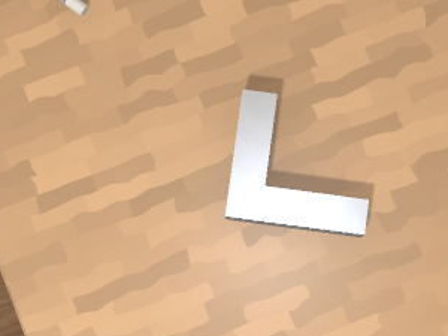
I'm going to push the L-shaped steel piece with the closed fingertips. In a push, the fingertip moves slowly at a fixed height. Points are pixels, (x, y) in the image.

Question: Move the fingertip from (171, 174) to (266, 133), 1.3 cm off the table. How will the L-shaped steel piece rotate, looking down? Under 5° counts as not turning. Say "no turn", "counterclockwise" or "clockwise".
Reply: clockwise
